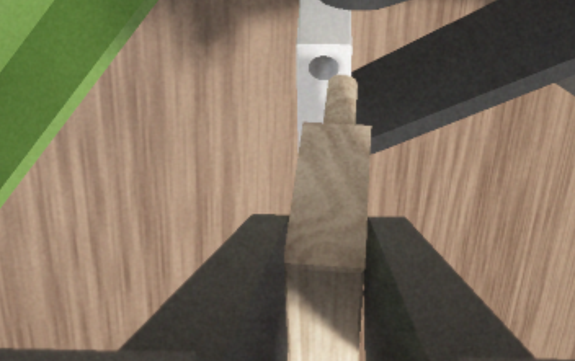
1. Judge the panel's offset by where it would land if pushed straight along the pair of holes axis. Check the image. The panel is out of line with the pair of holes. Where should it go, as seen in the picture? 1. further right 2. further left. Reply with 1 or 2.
2

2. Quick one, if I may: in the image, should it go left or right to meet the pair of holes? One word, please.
left

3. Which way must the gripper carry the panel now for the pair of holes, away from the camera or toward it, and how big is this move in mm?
Away from the camera, 1.9 mm.

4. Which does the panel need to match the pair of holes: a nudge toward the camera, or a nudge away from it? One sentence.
It needs a nudge away from the camera.

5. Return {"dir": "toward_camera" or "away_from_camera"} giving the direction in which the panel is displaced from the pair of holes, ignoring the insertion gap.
{"dir": "toward_camera"}

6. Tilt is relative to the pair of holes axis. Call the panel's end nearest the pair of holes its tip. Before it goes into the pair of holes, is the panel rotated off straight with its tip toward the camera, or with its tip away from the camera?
It's rotated with its tip toward the camera.

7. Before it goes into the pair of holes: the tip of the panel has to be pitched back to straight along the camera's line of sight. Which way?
Away from the lens

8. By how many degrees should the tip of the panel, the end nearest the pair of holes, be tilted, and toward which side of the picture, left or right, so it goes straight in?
4° to the left
